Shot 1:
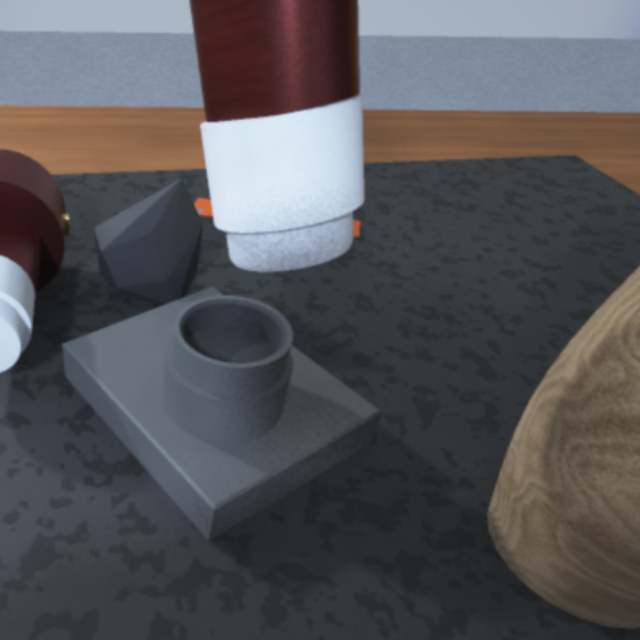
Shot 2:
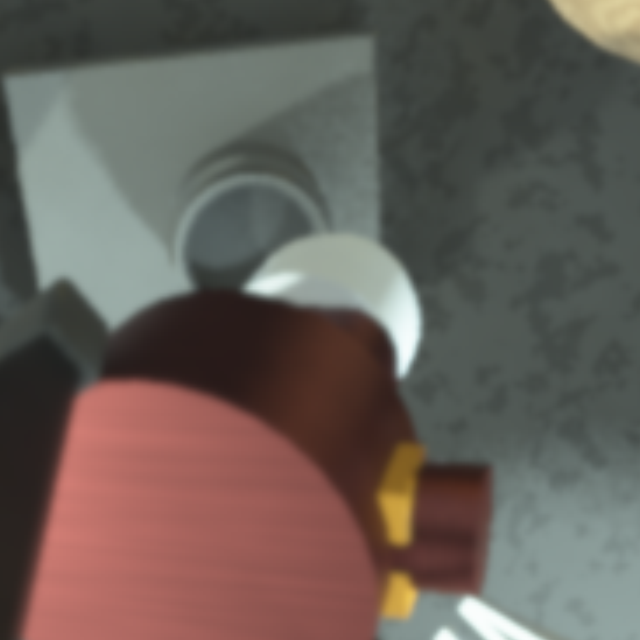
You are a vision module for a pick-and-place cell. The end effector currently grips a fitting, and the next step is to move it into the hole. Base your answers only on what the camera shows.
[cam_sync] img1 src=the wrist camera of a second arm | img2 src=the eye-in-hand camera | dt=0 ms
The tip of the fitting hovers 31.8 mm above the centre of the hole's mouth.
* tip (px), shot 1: (290, 251)
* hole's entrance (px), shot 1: (232, 328)
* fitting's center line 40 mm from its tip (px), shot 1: (272, 42)
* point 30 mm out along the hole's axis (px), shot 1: (248, 227)
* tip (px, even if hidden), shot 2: (343, 301)
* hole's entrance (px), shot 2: (251, 253)
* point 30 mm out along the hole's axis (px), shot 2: (257, 296)
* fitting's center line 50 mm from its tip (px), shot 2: (266, 422)
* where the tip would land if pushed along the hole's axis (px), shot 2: (327, 255)
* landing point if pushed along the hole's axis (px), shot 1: (266, 362)
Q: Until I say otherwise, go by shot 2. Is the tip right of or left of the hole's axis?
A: right
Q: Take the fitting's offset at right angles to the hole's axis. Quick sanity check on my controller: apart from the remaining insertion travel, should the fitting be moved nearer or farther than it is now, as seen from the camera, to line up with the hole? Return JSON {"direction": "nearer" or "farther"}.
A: {"direction": "nearer"}
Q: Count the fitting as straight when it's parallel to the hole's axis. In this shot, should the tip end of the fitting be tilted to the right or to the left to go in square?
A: It should be tilted to the left.
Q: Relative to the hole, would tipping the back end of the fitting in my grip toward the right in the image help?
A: Yes
